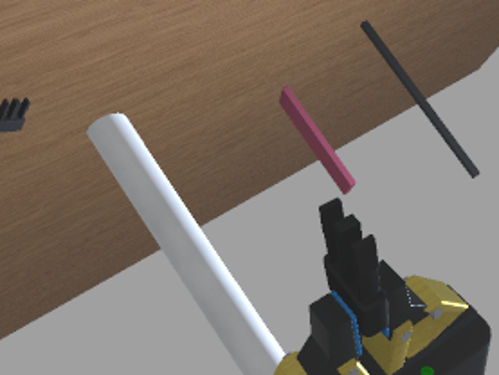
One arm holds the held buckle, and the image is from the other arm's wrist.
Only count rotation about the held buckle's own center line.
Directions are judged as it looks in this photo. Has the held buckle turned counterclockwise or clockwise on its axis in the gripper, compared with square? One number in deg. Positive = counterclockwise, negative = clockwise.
-3
